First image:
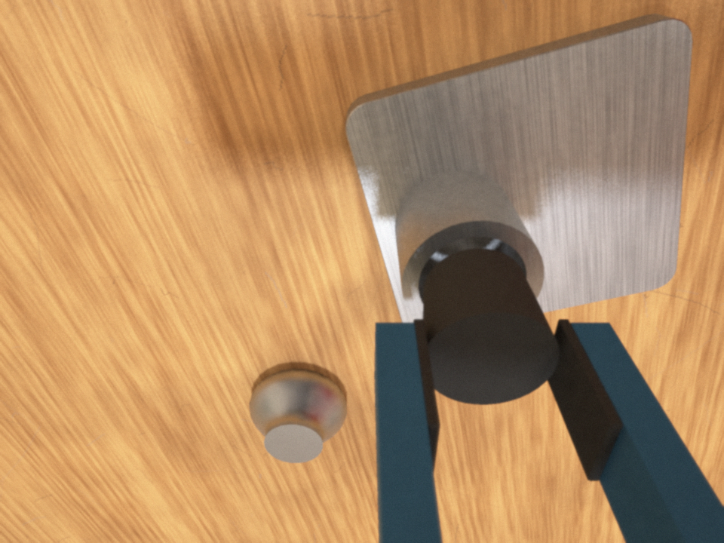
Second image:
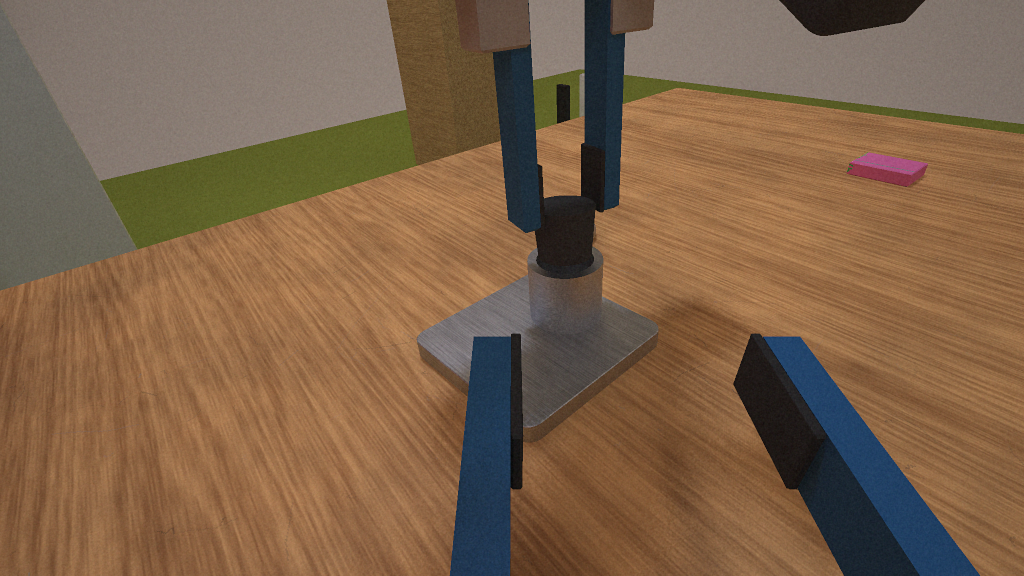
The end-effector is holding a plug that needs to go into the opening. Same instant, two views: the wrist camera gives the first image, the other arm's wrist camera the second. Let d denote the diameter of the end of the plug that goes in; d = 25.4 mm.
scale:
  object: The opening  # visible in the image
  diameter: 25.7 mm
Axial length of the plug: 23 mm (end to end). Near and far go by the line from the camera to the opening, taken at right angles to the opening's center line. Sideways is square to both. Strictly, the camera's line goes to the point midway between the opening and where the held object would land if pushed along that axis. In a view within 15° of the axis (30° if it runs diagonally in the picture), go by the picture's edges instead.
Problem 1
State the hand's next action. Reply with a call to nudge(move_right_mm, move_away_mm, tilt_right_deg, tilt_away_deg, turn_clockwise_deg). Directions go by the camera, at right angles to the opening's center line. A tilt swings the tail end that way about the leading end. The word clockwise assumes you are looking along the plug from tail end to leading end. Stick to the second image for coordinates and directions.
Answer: nudge(0.0, -0.1, 1, -5, 0)
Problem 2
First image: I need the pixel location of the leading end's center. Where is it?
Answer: (473, 289)
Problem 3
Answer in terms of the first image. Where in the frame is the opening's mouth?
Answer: (472, 283)
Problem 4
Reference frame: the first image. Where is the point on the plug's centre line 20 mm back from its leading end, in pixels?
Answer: (487, 351)
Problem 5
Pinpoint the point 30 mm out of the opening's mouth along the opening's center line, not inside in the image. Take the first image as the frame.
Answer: (501, 373)
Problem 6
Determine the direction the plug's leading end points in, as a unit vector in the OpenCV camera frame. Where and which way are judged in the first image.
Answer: [0.03, -0.61, 0.79]
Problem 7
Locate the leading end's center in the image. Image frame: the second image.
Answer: (564, 254)
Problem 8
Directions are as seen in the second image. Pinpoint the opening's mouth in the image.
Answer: (564, 258)
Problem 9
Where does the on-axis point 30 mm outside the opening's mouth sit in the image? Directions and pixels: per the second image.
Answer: (564, 195)
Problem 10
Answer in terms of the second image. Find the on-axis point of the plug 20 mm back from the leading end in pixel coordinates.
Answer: (563, 211)
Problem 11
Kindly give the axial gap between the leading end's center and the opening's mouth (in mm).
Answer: 2.1 mm
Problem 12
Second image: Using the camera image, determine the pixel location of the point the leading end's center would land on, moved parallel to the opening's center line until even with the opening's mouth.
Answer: (564, 258)
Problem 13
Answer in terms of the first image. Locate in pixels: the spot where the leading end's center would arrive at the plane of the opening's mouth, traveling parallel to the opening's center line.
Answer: (472, 284)
